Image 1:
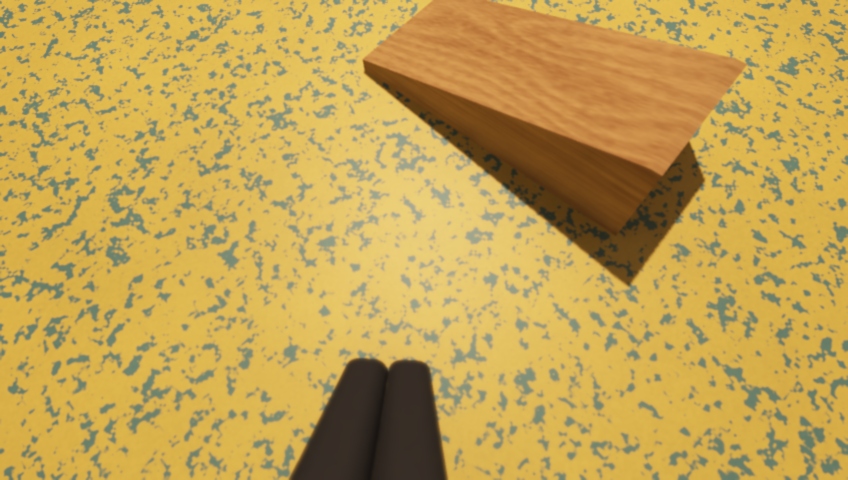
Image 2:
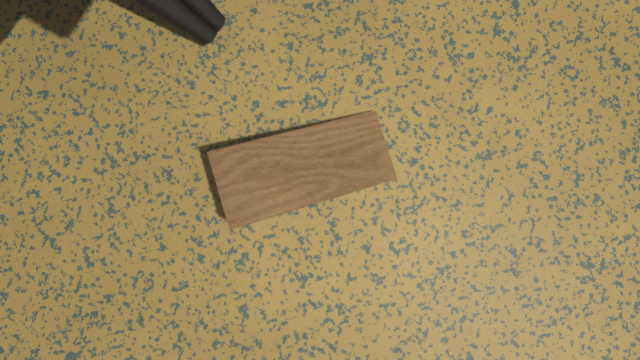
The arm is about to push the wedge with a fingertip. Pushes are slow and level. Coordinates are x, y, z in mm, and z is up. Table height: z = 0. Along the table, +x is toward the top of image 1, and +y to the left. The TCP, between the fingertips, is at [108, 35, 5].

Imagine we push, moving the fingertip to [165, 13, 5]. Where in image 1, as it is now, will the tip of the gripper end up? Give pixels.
[504, 103]

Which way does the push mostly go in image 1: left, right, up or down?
up

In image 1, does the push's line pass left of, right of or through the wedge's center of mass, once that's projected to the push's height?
Left of it

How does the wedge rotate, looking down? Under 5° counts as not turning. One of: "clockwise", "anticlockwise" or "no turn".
clockwise
